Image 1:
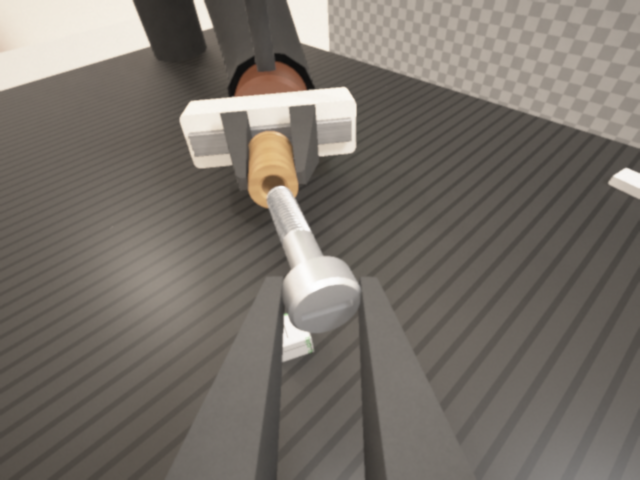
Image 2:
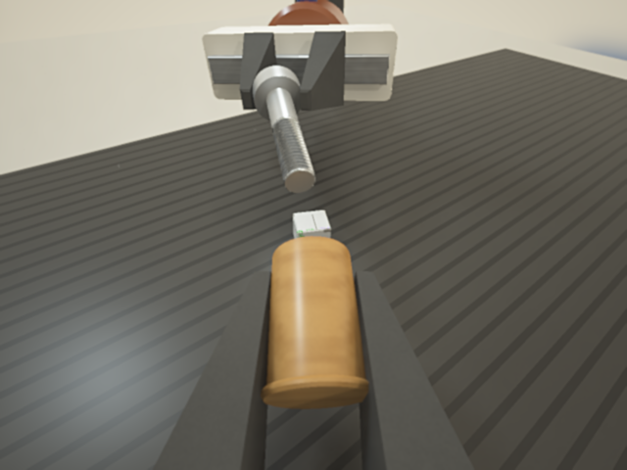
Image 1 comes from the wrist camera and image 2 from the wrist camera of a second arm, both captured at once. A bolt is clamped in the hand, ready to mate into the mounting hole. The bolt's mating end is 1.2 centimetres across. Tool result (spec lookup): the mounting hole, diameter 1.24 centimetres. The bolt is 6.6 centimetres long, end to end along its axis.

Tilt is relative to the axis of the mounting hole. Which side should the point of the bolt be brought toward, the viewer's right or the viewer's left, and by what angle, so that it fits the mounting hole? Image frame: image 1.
The viewer's right, 9°
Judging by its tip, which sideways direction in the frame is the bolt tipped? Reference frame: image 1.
Left
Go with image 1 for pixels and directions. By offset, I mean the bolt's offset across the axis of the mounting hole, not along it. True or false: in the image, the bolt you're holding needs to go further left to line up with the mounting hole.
True
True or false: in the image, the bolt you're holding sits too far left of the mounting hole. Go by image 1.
False
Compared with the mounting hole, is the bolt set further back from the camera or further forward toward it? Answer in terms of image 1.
Further forward
